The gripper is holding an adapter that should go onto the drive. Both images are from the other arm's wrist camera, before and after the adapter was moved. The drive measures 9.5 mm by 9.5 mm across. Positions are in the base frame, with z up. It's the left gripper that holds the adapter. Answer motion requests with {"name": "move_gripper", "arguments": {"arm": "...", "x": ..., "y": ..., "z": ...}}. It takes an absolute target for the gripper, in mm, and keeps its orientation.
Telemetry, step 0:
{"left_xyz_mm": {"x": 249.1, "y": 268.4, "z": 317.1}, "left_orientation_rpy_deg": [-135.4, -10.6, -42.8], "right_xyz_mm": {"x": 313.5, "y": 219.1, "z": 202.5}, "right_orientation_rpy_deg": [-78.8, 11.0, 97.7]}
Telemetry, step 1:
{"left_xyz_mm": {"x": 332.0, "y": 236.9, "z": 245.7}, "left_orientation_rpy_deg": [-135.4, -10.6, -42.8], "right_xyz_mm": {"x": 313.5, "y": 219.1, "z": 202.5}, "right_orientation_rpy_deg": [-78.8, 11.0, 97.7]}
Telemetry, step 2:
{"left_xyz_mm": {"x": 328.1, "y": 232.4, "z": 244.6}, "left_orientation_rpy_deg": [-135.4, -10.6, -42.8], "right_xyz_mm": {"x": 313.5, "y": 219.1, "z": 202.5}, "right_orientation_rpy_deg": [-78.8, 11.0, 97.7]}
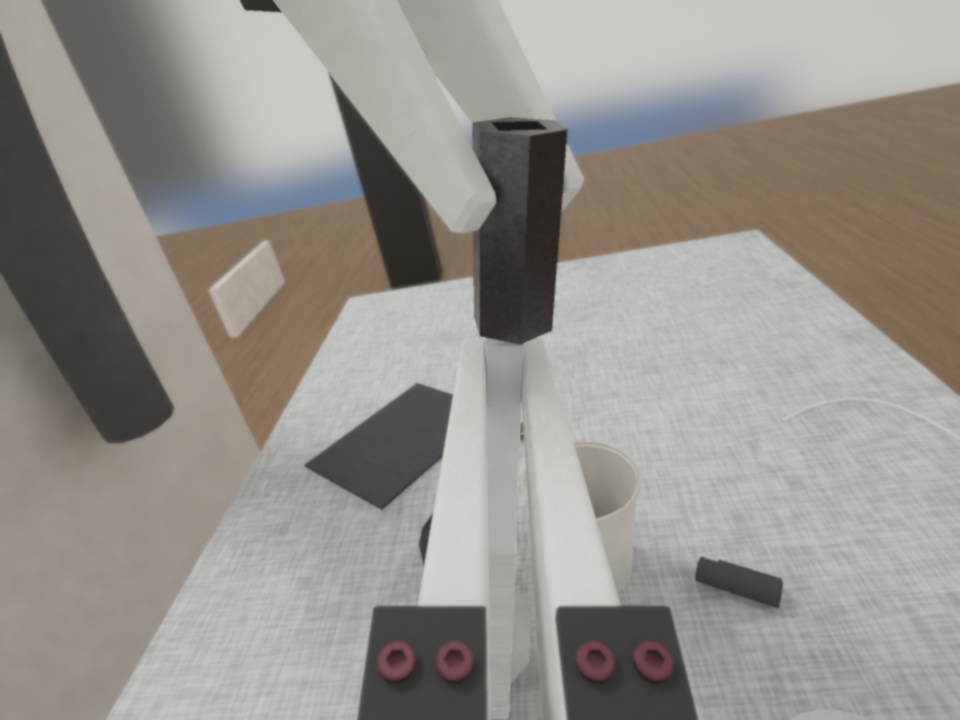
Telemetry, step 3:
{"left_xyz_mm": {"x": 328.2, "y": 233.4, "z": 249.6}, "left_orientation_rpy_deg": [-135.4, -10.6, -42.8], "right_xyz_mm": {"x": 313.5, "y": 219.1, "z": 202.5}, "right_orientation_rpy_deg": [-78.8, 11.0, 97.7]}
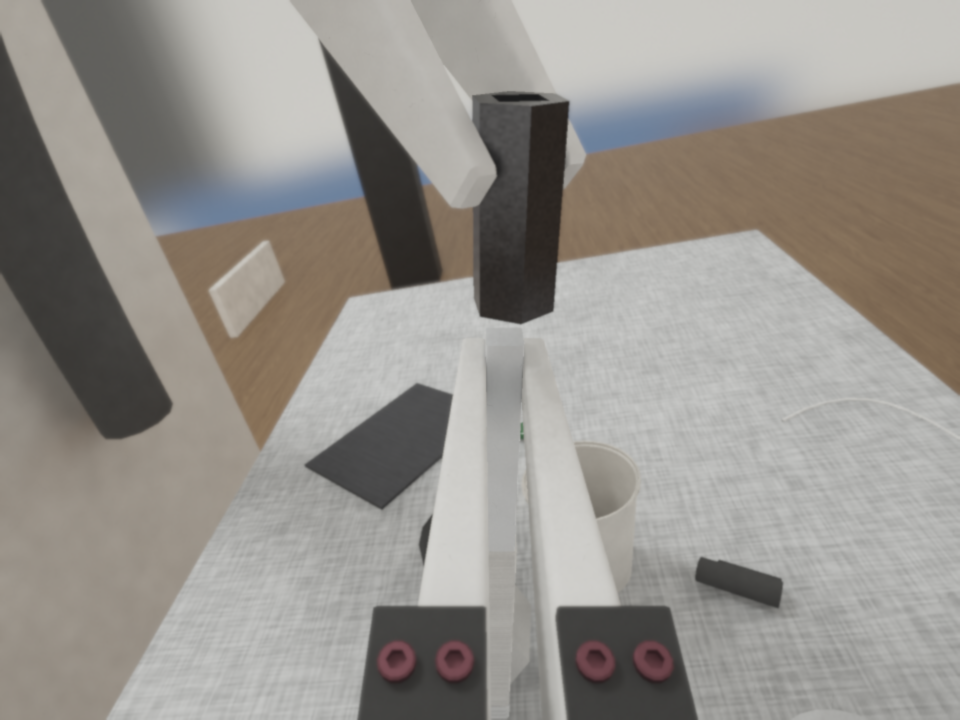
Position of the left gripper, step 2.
{"x": 328.1, "y": 232.4, "z": 244.6}
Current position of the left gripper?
{"x": 328.2, "y": 233.4, "z": 249.6}
